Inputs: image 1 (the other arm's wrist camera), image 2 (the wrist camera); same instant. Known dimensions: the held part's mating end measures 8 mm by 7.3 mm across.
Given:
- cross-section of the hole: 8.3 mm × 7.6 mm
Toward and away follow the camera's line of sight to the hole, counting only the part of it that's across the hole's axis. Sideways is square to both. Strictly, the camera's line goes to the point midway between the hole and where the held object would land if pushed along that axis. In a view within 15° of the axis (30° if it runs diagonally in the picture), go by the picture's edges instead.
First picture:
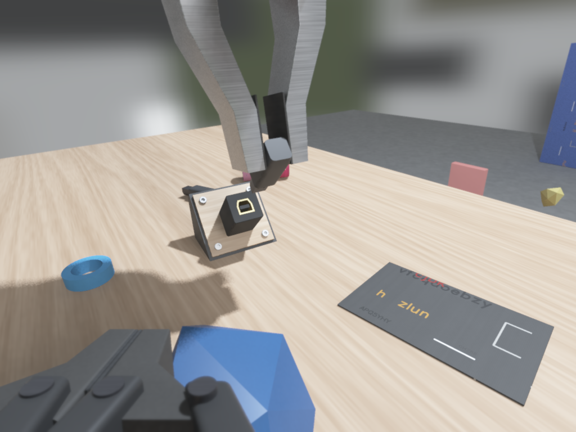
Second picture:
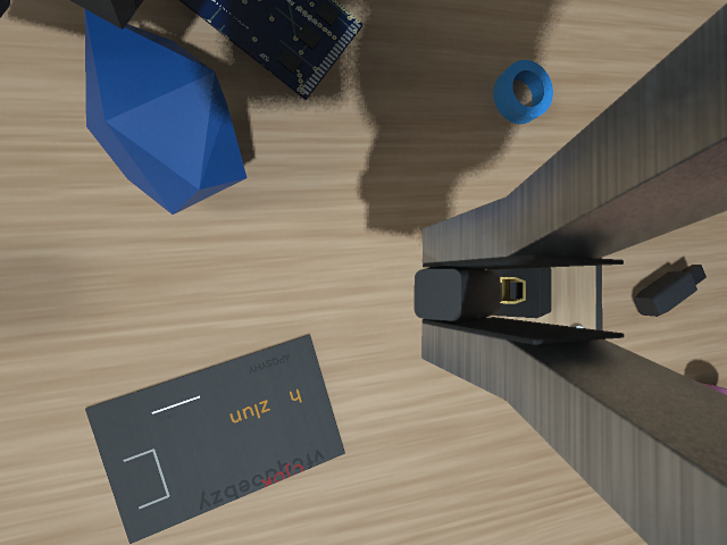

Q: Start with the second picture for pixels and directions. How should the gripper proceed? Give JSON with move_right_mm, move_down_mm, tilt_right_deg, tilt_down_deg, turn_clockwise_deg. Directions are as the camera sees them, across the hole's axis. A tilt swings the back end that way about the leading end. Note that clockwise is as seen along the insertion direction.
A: {"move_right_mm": -0.1, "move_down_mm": 0.0, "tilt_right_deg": 0, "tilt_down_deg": 0, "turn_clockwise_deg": 0}
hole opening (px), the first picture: (244, 206)
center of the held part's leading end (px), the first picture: (256, 186)
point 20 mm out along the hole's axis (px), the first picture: (252, 193)
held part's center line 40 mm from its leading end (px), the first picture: (277, 149)
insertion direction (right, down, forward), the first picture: [-0.33, 0.34, 0.88]
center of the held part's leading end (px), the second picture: (490, 291)
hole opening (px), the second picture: (512, 290)
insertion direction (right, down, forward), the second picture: [0.57, 0.03, 0.82]
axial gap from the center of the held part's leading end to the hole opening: 30 mm
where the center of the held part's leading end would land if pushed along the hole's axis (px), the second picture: (512, 290)
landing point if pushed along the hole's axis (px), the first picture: (244, 206)
